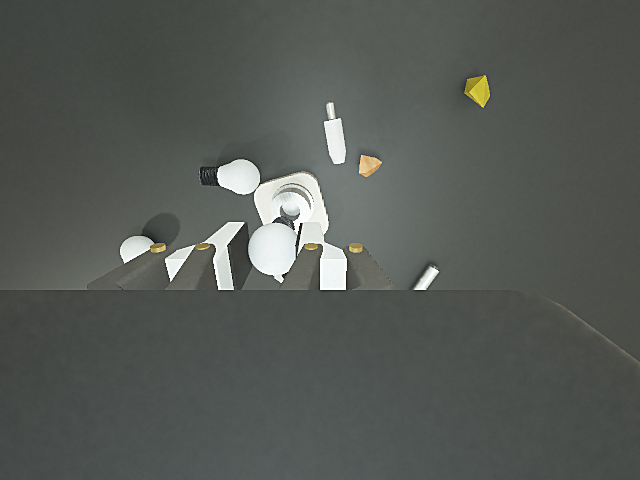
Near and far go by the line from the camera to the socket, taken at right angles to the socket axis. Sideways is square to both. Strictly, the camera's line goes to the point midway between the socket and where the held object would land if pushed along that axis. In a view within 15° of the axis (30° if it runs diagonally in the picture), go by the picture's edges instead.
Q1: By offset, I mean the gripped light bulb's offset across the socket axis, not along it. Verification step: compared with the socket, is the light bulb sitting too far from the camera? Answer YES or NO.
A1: NO

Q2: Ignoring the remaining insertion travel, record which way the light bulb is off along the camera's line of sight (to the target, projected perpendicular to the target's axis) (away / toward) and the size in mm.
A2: Toward, 1.4 mm

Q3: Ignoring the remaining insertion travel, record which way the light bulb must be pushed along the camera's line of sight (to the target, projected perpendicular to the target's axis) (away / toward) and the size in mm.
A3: Away, 1.4 mm
